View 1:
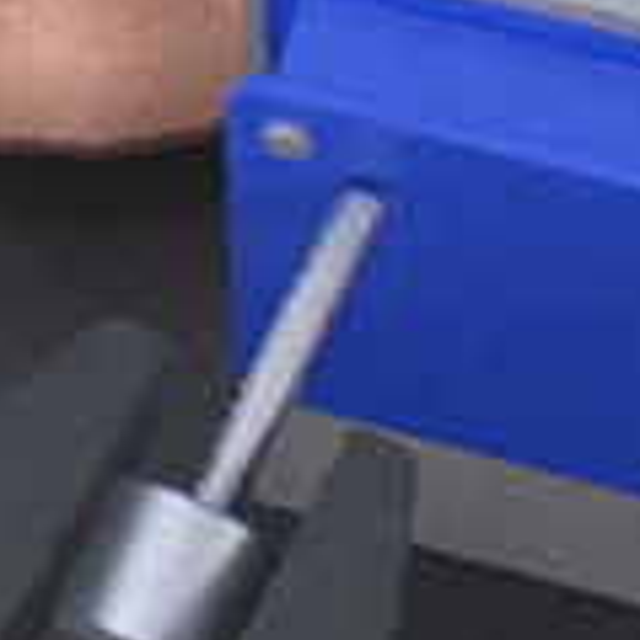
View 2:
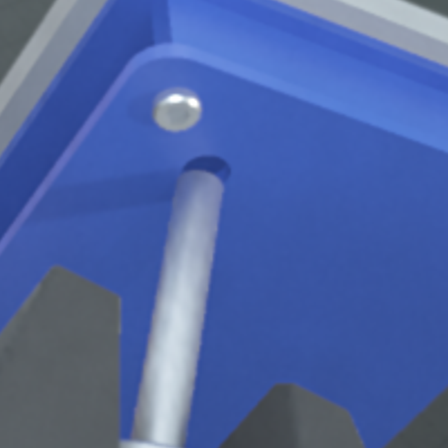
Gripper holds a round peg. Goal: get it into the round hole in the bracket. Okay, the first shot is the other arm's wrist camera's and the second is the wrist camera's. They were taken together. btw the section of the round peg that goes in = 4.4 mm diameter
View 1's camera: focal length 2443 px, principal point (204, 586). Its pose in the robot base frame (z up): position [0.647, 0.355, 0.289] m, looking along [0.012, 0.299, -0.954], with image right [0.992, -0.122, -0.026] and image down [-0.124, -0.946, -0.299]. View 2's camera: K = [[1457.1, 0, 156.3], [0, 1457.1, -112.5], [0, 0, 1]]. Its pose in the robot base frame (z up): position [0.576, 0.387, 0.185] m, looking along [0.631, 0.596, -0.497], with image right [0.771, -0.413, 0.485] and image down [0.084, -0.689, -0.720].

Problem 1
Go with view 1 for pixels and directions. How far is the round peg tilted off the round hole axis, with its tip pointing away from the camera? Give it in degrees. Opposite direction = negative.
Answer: -8.9

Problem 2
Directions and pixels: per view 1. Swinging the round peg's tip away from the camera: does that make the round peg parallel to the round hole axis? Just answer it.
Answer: Yes

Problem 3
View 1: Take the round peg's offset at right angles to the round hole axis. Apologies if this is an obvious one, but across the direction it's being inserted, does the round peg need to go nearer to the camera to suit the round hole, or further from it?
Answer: nearer

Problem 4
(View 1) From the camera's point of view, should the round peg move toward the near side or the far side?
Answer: Toward the near side.

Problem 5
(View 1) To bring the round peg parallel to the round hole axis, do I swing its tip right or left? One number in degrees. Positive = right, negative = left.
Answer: -9.1
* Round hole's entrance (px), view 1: (366, 189)
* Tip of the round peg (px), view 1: (364, 201)
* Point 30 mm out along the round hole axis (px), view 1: (267, 506)
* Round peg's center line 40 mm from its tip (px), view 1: (155, 615)
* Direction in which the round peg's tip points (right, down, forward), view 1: [0.44, -0.89, 0.12]
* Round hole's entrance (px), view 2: (205, 172)
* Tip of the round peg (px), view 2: (199, 186)
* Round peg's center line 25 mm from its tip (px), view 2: (159, 428)
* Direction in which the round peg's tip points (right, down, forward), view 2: [0.15, -0.62, 0.77]
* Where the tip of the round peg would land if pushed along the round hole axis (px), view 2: (199, 180)
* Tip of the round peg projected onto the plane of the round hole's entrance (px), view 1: (366, 195)

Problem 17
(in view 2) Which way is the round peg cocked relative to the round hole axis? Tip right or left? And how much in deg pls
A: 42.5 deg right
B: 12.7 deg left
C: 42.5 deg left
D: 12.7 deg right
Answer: D
